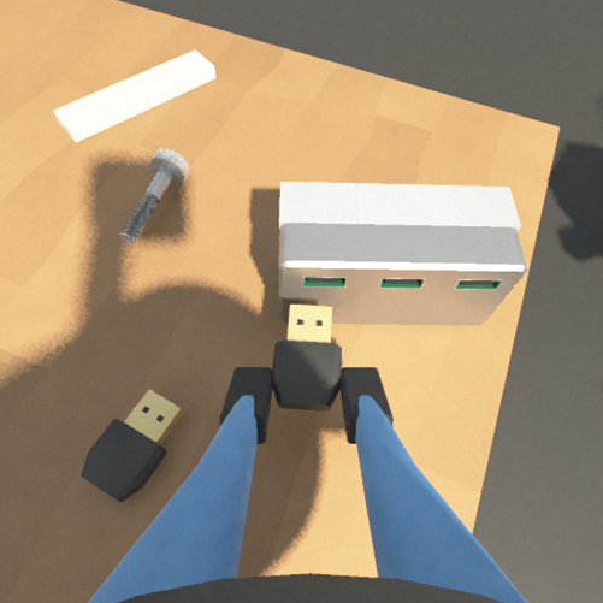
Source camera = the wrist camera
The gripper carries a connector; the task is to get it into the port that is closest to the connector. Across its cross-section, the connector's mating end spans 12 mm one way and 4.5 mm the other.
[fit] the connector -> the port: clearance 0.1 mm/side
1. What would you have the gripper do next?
Swing the connector's tail end 4.0° right, pivoting on its tip. Twist it 2.0° clockwise, as seen from its tail end. Shift the connector 4.1 mm right and 2.8 mm to the near side. Then push it straight in.
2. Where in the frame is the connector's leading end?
(310, 308)
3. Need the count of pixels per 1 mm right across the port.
3.4
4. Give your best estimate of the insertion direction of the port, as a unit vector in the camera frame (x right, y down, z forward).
[0.00, -0.88, 0.47]
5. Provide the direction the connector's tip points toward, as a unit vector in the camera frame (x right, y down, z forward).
[0.07, -0.89, 0.46]
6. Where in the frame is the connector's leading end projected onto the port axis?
(325, 303)
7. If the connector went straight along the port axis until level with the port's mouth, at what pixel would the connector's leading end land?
(310, 287)
